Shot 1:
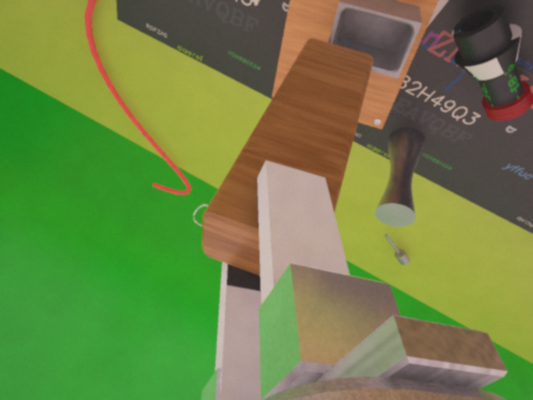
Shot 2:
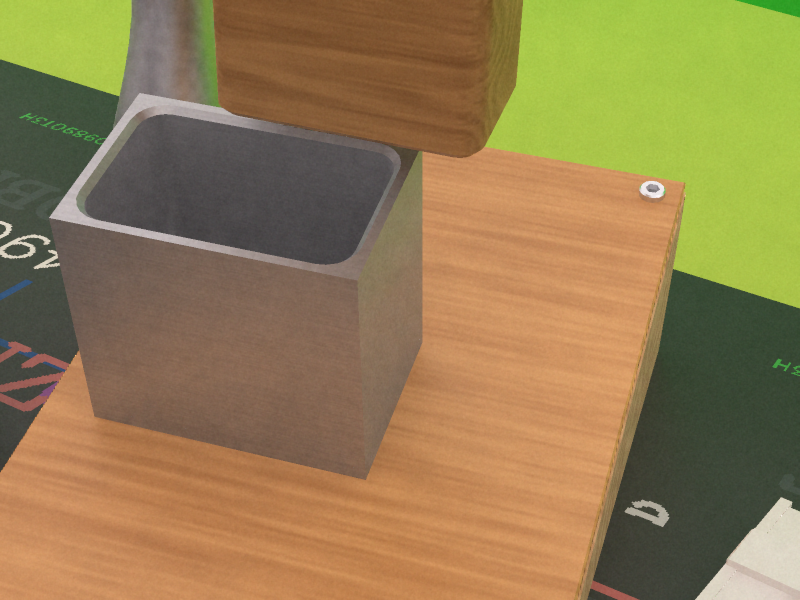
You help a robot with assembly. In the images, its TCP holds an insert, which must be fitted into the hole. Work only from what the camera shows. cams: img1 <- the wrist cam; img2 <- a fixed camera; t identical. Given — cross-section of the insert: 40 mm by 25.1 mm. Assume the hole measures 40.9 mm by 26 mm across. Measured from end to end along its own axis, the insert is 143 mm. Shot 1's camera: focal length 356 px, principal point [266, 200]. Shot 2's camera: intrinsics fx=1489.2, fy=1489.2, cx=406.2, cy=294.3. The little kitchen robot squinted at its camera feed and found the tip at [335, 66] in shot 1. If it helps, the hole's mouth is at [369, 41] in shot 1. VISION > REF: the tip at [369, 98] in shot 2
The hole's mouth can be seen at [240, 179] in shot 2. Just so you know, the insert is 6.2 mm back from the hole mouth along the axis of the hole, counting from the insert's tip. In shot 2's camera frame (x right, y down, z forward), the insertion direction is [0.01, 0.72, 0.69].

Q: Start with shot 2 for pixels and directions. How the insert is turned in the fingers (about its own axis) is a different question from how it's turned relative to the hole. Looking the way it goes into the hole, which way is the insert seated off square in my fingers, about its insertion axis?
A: Counterclockwise
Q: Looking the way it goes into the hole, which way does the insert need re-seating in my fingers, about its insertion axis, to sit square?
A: Clockwise
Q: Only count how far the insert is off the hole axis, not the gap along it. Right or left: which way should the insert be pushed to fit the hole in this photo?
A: It should be pushed to the left.
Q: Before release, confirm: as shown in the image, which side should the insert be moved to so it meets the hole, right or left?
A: Left
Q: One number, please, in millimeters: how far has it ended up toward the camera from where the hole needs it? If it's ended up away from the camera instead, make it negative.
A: -9.5 mm
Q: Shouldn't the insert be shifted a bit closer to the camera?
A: Yes
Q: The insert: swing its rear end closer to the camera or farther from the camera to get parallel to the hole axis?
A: closer
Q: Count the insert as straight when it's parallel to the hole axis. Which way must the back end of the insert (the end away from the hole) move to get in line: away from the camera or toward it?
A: Toward it
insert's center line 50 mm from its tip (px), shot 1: [317, 109]
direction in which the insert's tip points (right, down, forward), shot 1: [0.31, -0.68, 0.66]
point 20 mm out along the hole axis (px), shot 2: [228, 65]
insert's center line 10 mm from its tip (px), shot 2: [370, 37]
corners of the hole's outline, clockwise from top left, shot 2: [147, 104], [401, 151], [345, 264], [72, 210]
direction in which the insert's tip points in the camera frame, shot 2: [-0.03, 0.79, 0.61]
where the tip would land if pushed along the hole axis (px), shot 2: [370, 131]
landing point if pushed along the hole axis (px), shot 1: [336, 62]
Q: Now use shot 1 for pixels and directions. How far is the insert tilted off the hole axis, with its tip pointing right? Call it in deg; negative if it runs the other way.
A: 0
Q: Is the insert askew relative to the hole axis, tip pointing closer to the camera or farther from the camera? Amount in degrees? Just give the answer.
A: closer, 6 deg
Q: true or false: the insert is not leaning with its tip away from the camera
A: true
